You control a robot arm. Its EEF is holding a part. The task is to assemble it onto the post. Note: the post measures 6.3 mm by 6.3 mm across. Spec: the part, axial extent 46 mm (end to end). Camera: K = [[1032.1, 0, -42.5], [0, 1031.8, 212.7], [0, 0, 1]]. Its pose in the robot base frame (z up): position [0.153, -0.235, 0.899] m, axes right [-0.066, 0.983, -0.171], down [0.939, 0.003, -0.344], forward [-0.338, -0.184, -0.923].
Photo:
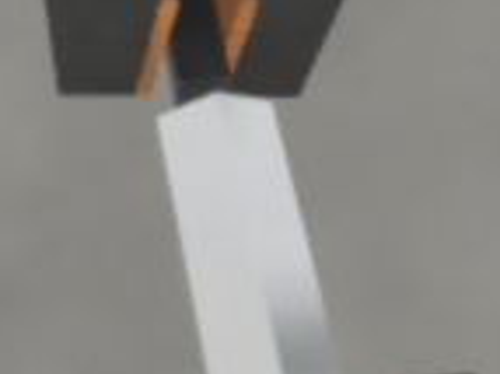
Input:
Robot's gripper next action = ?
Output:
It's lined up and straight, so slide it straight on.

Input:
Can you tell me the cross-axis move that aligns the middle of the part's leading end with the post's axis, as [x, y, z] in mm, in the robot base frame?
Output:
[0.0, -0.1, 0.1]

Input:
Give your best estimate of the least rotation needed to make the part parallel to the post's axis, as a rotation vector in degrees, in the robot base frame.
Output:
[0, 0, -1]

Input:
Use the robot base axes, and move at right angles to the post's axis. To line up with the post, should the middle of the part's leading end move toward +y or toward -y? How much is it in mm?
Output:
-y, 0.1 mm

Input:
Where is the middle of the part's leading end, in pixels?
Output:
(210, 123)

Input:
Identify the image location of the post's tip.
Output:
(204, 97)

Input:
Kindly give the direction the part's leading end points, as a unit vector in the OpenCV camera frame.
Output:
[-0.09, -0.90, 0.43]

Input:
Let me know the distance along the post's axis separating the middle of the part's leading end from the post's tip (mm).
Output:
3.5 mm

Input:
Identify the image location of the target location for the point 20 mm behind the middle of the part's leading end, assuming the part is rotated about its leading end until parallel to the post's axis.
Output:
(243, 281)

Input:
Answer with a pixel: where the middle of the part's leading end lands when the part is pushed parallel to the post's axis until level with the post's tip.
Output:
(205, 98)
